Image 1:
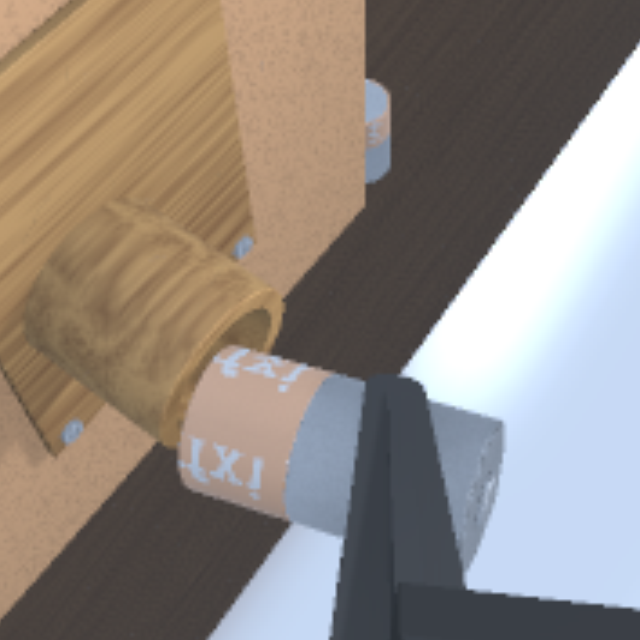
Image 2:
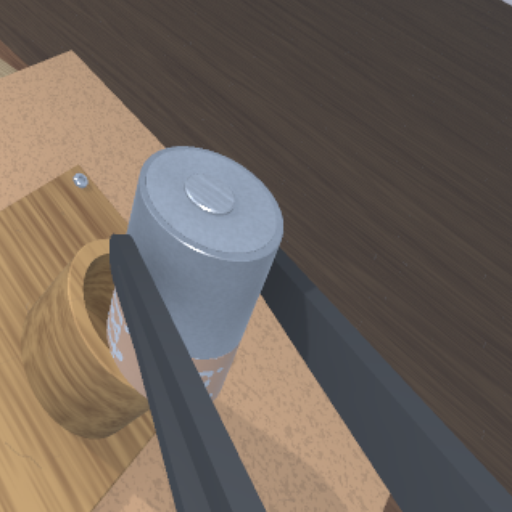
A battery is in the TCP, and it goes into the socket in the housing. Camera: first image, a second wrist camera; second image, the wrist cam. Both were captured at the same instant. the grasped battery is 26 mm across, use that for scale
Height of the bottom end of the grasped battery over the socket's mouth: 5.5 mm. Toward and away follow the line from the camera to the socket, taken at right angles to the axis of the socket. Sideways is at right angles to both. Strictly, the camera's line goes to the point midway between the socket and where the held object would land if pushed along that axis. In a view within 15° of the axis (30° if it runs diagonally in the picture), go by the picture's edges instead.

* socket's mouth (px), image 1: [225, 369]
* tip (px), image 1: [213, 416]
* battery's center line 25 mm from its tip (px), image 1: [343, 455]
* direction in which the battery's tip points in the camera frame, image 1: [-0.93, -0.21, 0.29]
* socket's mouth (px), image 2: [132, 308]
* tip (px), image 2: [163, 345]
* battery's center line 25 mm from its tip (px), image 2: [184, 277]
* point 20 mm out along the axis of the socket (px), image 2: [171, 271]
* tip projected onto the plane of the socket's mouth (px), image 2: [152, 354]
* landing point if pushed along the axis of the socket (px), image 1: [189, 399]

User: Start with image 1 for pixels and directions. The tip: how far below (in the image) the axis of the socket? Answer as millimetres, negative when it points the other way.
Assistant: 7.9

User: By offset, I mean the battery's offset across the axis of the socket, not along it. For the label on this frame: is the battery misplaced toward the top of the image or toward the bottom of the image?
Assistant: Bottom

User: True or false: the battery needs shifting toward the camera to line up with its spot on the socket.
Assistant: False
